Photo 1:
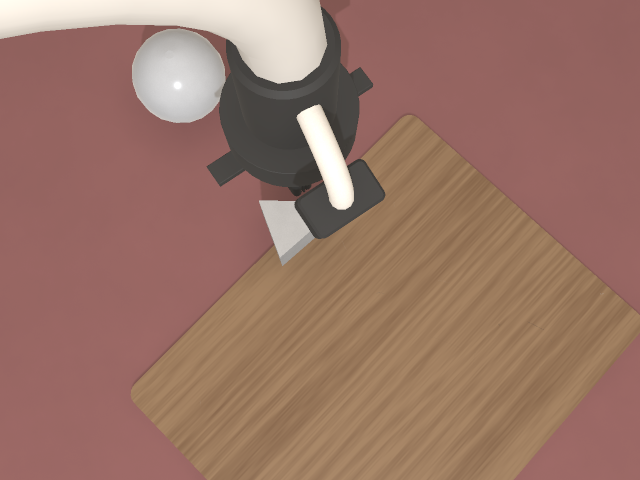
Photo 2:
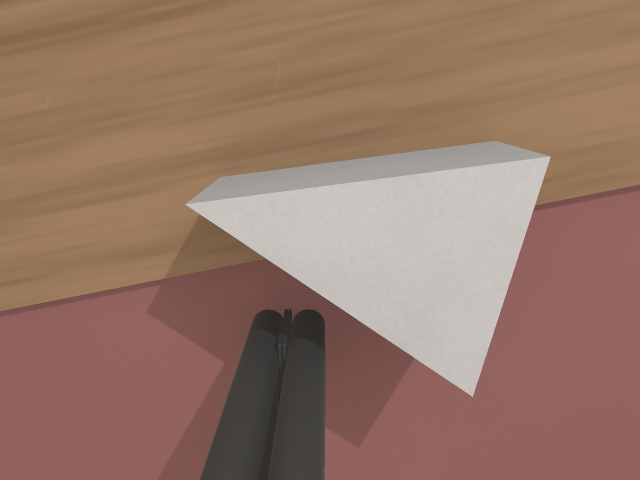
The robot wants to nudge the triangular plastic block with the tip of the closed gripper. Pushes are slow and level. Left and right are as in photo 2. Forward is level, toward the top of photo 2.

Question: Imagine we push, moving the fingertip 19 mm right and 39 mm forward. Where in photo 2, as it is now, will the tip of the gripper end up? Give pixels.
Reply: (369, 194)

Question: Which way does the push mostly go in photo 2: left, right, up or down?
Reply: up

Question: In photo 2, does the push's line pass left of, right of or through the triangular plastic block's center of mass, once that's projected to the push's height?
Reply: Left of it

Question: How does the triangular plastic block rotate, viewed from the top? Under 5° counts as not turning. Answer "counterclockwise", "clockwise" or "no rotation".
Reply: clockwise

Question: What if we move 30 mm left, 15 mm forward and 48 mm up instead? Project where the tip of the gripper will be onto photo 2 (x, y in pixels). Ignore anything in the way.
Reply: (86, 386)

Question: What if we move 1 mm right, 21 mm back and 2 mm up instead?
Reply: (294, 436)
